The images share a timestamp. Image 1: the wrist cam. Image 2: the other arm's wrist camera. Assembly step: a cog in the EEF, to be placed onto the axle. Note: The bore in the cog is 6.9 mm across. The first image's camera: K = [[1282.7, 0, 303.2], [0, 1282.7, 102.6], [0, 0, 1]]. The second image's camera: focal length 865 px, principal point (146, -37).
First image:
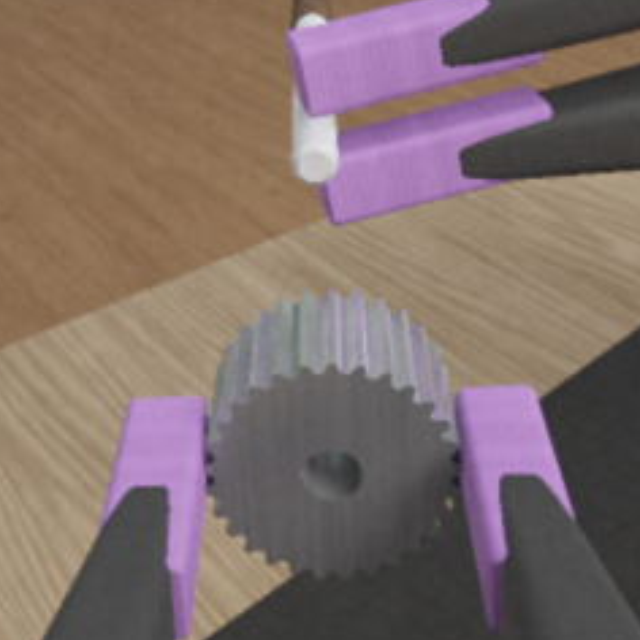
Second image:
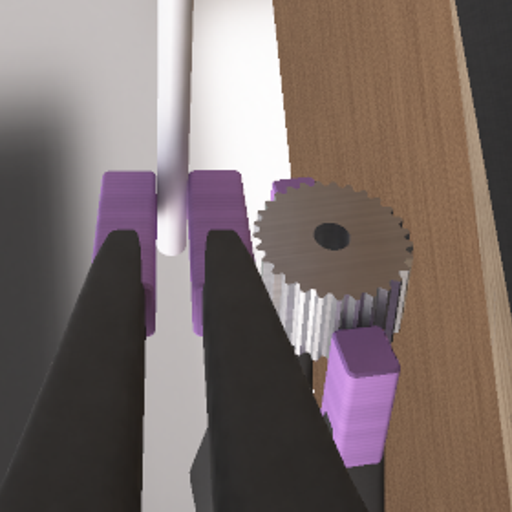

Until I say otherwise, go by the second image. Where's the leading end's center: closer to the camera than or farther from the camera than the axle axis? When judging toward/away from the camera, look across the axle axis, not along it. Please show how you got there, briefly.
The second image: leading end at (331, 236), axle at (171, 247)
The first image: leading end at (331, 392), axle at (314, 166)
Let g be the gap along the axis, d the offset away from the second image's camera, and s the offset to the right in the second image
s ≈ 29.3 mm
In the second image it looks -2.8 mm out along the axis: 0.7 g - 0.71 d + 0.09 s = -2.8
In the first image it looks 1.5 mm across the axis (right is positive): -0.95 d + 0.32 s = 1.5
Solving: g = 0.6 mm, d = 8.3 mm
Final answer: Farther

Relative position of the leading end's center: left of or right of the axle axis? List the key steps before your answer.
Leading end at (331, 236), axle at (171, 247)
Gap along the axis ≈ 0.6 mm
Pushed straight on, it lands at (332, 233)
Its miss has a component of 159.5 px right
Scale that way ≈ 5.44 px/mm
Offset = 159.5 / 5.44 = 29.3 mm
Final answer: Right

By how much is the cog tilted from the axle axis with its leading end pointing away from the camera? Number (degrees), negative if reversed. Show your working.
Leading end at (331, 236)
10 mm back along its center line: (328, 273)
If it were straight, that would be at (326, 274)
The difference has a component of 0.8 px farther from the camera
At about 3.99 px/mm, that's 0.8 / 3.99 = 0.2 mm
Its rear end leans asin(0.2 / 10) = 1° that way, so its leading end points closer to the camera
Final answer: -1
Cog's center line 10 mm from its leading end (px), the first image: (332, 440)
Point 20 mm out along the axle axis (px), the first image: (316, 238)
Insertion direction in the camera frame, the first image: [0.00, -0.33, 0.94]
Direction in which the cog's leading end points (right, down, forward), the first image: [0.01, -0.36, 0.93]
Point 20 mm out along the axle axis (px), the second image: (169, 322)
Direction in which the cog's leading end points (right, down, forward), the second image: [-0.03, -0.88, -0.48]
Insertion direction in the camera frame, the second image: [0.00, -0.89, -0.46]
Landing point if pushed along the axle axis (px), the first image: (331, 390)
